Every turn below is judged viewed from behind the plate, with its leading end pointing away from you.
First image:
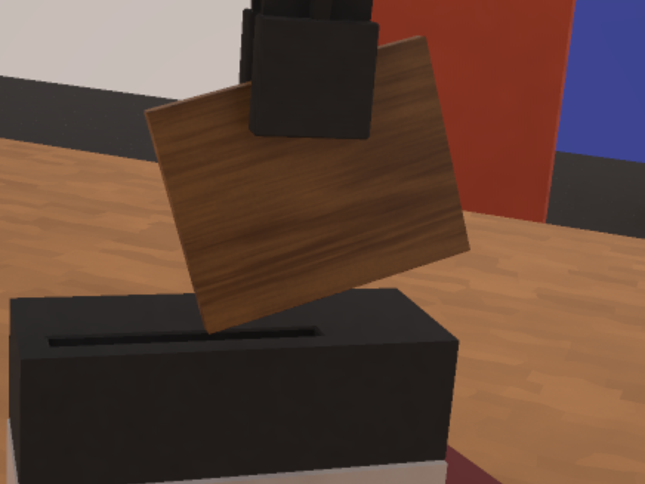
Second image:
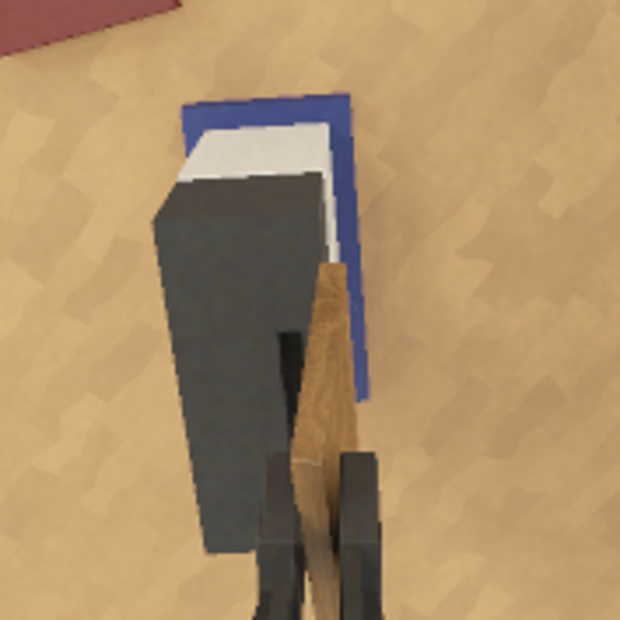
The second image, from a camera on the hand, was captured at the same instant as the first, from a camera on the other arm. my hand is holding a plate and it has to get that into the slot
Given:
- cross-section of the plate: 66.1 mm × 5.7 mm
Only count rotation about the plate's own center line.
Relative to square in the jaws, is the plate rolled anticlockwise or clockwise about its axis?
Anticlockwise
